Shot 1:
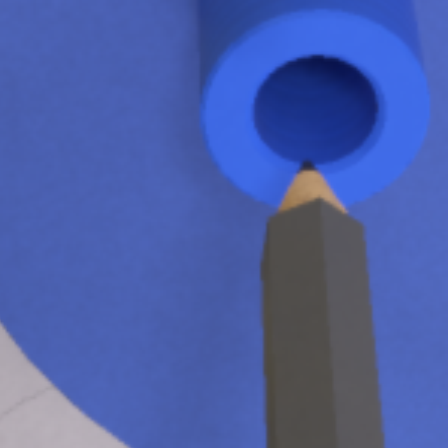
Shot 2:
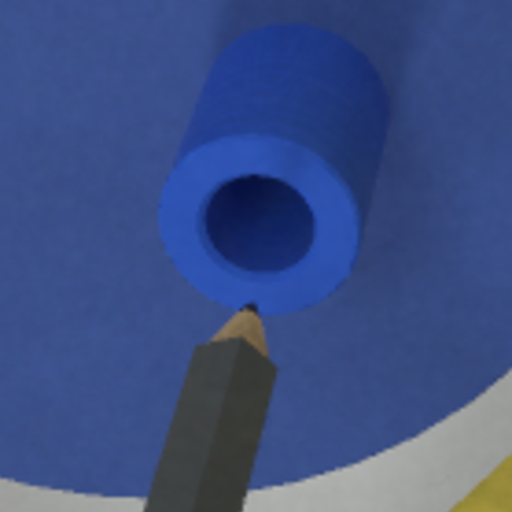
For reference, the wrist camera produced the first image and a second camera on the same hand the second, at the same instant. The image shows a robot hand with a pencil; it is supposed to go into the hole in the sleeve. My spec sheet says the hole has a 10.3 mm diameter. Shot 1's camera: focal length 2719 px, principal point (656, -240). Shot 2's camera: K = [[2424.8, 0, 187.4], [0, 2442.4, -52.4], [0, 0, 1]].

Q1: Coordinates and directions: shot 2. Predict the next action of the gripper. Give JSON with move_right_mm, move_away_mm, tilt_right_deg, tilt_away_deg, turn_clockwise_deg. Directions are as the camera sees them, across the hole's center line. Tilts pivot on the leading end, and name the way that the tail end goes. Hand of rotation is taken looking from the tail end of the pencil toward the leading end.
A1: {"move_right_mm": -1.4, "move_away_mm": -1.3, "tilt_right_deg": 0, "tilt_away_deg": 1, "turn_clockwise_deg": 0}
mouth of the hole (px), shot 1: (315, 114)
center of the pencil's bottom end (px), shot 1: (307, 164)
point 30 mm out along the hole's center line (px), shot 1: (334, 322)
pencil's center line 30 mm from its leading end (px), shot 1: (321, 395)
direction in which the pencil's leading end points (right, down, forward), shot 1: [-0.15, -0.39, 0.91]
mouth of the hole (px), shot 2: (258, 228)
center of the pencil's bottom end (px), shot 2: (252, 305)
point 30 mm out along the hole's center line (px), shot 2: (200, 416)
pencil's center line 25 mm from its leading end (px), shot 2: (204, 473)
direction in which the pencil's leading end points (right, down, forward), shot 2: [0.17, -0.39, 0.90]
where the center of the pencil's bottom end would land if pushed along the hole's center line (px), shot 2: (270, 244)
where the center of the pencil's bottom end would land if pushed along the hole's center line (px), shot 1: (301, 98)
